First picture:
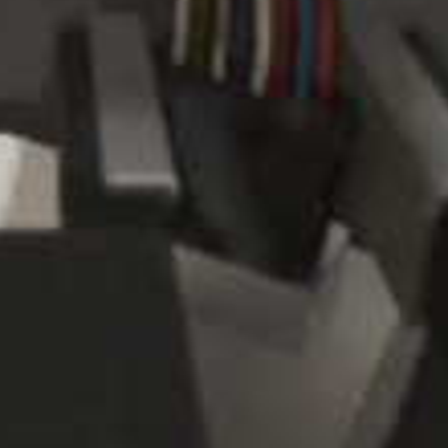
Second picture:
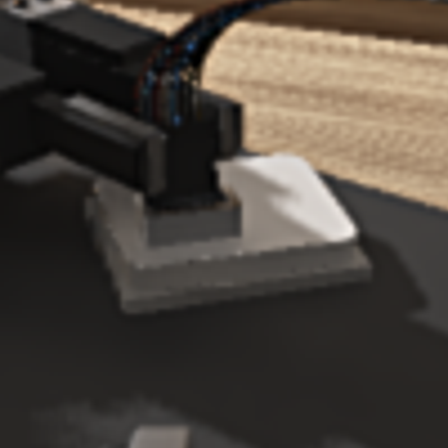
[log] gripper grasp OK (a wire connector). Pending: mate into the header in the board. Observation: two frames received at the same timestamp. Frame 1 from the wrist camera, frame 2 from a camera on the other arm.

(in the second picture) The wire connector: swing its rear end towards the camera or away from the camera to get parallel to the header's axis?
towards
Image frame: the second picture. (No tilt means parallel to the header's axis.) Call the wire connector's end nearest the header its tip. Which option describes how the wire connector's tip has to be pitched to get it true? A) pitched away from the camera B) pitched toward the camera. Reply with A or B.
A
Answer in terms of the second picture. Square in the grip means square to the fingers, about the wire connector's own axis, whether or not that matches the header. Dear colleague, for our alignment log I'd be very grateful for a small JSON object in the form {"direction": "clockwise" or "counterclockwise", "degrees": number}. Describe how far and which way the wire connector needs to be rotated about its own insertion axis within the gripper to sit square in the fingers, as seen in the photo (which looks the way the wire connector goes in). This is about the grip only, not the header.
{"direction": "counterclockwise", "degrees": 32}
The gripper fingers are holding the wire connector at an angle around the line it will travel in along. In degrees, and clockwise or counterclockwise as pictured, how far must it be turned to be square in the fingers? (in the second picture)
32 degrees, counterclockwise
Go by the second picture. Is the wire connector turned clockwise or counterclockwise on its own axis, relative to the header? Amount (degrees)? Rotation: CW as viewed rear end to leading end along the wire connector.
clockwise, 1 degree
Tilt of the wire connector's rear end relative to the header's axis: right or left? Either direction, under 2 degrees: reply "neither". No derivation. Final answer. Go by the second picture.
left
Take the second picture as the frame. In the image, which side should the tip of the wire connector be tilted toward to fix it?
Left
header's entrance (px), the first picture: (219, 221)
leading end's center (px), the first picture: (226, 226)
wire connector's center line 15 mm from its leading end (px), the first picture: (247, 108)
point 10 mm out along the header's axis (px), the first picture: (226, 139)
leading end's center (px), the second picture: (180, 193)
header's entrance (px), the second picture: (188, 201)
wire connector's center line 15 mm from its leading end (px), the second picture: (171, 134)
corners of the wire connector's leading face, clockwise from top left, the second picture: (140, 196), (215, 181), (221, 190), (145, 206)
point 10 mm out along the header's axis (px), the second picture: (187, 163)
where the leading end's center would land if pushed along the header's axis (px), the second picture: (181, 198)
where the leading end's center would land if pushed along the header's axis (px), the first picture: (225, 236)
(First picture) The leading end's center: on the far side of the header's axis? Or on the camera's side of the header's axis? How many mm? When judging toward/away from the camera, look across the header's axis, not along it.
camera's side, 2.4 mm
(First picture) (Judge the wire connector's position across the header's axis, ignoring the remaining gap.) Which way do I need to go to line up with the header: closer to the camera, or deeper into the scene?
Deeper into the scene.
